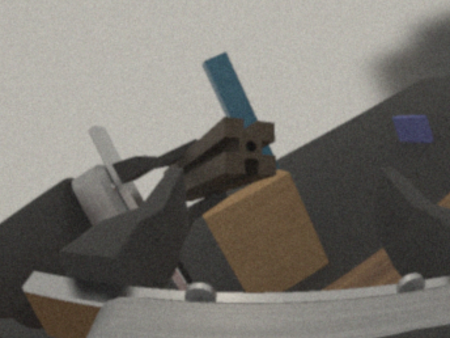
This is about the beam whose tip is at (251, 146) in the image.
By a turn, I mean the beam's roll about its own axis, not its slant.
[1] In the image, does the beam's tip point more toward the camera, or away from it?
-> Toward

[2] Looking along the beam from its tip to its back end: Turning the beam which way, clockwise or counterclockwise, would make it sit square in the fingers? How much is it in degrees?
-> Counterclockwise, 31.5 deg

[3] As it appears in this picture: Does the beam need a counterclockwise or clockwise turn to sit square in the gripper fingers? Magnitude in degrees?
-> Counterclockwise, 31.5 deg

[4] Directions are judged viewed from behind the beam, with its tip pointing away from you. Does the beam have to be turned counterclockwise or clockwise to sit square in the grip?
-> Clockwise
